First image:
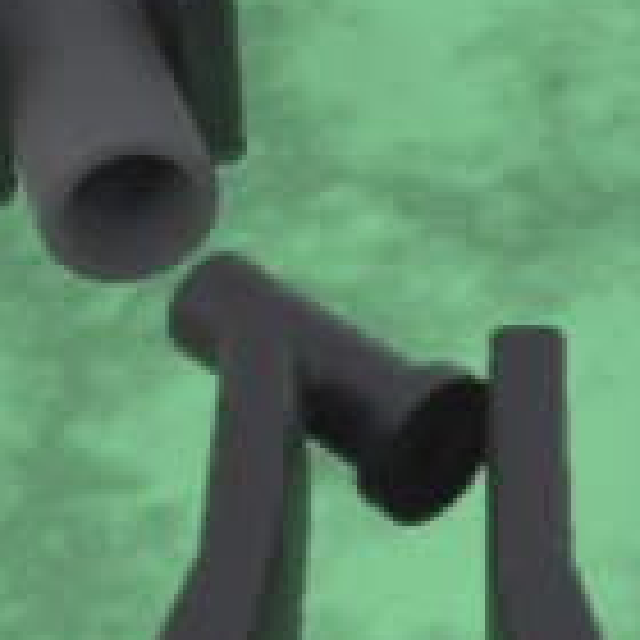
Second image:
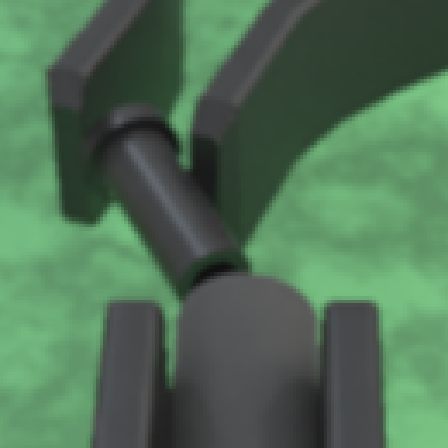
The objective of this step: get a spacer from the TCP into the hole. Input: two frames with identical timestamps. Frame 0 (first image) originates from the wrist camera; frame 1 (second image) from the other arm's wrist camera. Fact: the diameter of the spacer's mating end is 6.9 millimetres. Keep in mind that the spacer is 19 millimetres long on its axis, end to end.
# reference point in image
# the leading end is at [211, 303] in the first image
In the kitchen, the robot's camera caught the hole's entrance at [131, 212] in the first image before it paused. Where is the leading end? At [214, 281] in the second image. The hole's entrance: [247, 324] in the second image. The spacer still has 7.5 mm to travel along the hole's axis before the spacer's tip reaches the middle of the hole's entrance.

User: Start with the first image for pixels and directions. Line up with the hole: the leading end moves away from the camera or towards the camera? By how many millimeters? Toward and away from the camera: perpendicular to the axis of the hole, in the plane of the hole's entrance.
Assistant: 2.7 mm towards

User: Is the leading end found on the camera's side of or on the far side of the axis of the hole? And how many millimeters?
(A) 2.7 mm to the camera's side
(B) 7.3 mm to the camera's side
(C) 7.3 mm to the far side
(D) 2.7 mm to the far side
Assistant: D

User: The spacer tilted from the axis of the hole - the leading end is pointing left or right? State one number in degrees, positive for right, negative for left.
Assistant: -26

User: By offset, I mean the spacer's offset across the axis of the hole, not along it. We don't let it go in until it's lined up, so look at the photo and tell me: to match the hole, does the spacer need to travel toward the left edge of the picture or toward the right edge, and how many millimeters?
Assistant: Toward the left edge, 2.4 mm

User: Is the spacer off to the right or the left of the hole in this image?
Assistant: The right
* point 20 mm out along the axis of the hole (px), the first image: [213, 421]
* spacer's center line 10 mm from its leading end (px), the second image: [167, 210]
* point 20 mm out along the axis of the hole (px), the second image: [251, 170]
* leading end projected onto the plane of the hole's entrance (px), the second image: [211, 343]
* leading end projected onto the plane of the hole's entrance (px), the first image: [181, 230]

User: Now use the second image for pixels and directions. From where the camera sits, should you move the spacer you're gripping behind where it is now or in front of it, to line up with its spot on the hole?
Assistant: In front
